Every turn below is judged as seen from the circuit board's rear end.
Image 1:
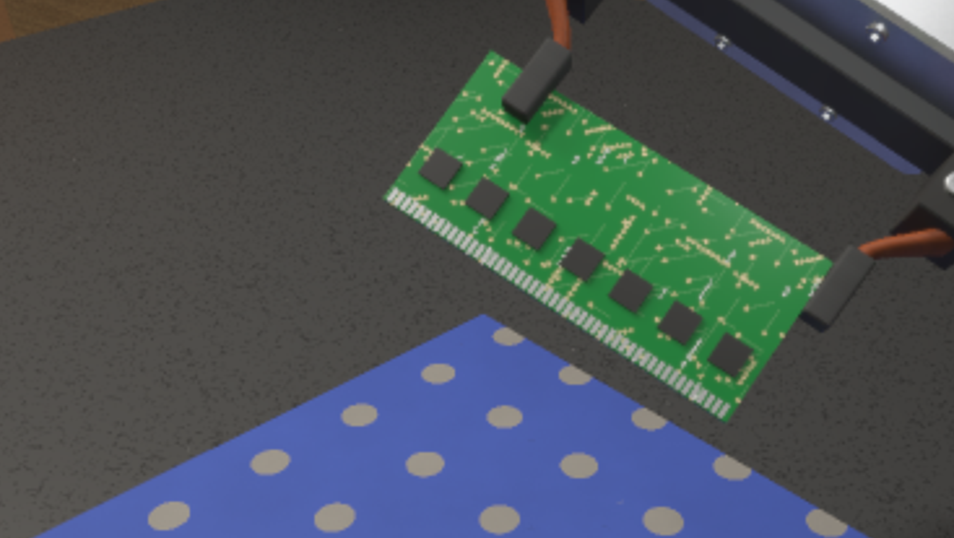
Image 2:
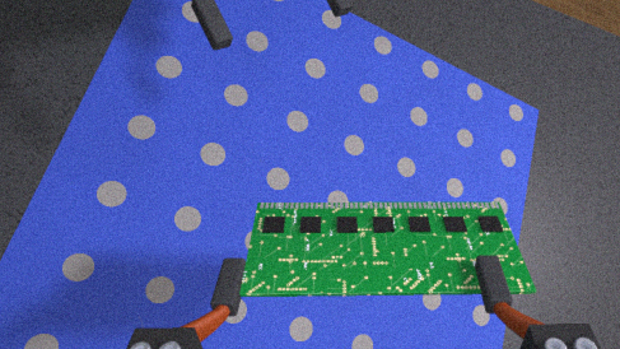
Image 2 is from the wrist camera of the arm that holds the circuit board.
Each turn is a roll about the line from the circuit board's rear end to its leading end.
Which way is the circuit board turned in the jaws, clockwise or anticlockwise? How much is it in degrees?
2° clockwise
